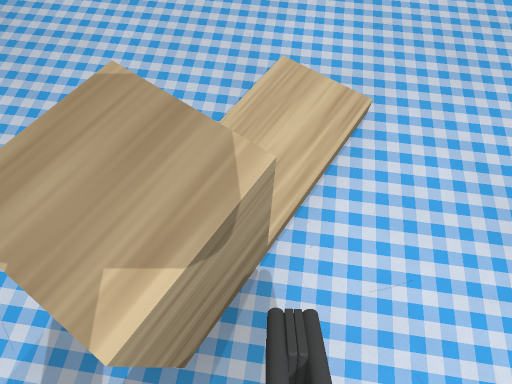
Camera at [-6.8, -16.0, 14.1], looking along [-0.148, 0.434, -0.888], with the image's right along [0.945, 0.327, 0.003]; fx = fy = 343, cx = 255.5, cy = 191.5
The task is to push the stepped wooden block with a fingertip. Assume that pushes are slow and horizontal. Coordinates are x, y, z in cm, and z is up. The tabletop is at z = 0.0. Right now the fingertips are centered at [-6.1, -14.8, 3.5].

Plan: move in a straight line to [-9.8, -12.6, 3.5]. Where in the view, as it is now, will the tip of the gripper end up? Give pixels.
[201, 228]

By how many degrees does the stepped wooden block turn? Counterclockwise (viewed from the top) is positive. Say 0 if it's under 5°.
0

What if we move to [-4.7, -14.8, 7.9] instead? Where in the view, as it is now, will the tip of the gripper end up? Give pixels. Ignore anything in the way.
[392, 337]

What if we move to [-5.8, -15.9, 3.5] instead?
[289, 379]
